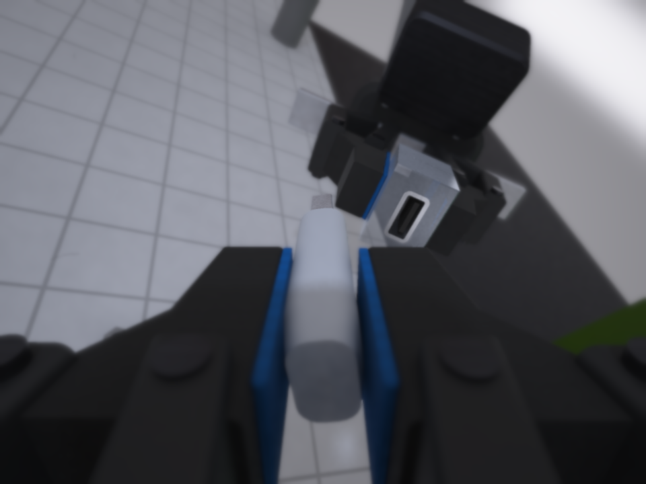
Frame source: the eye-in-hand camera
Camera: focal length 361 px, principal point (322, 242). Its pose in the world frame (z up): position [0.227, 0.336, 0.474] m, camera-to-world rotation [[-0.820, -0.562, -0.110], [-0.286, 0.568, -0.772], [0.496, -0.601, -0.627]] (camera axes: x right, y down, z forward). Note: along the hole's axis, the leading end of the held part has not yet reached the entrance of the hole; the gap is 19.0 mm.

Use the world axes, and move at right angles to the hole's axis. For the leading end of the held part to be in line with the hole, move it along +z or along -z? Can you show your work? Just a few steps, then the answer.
Move right ≈ 19.3 mm, along [-0.90, -0.07, 0.42]
Move farther from the camera ≈ 3.7 mm, along [-0.43, 0.15, -0.89]
z: 19.3 × 0.42 + 3.7 × -0.89 = 4.8 mm
Final answer: +z

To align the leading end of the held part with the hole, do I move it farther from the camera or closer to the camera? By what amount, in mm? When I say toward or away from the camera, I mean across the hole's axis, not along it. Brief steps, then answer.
Leading end at (325, 219), hole at (405, 217)
Gap along the axis ≈ 19.0 mm
Pushed straight in, it lands at (339, 191)
Its miss has a component of 12.8 px closer to the camera
Scale that way ≈ 3.43 px/mm
Offset = 12.8 / 3.43 = 3.7 mm
Final answer: 3.7 mm farther

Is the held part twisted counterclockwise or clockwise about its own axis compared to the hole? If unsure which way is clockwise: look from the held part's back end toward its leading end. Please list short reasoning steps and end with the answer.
Across its leading end, its midline runs from (315, 220) to (335, 218)
Matched to the hole, that would run from (316, 215) to (334, 222)
So it's rolled about 29° counterclockwise
Final answer: counterclockwise

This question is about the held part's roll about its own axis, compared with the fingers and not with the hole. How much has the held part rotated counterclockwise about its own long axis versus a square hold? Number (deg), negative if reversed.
8

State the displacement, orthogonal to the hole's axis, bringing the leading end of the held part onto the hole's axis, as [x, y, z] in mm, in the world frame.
[-19.0, -0.8, 4.8]

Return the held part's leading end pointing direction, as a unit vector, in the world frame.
[0.14, -0.94, -0.31]
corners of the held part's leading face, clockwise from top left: (311, 195), (331, 192), (338, 241), (319, 244)
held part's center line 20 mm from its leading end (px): (325, 261)
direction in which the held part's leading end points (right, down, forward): [0.01, -0.43, 0.90]
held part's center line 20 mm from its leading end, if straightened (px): (303, 264)
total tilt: 12°
